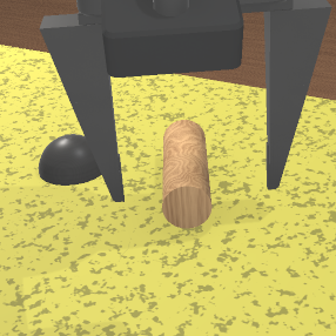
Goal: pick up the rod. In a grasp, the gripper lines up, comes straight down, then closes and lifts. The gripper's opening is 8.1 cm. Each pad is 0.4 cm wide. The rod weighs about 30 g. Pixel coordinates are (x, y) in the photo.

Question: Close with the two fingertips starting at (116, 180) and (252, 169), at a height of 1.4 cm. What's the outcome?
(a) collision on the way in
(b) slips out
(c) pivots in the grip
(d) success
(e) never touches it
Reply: d
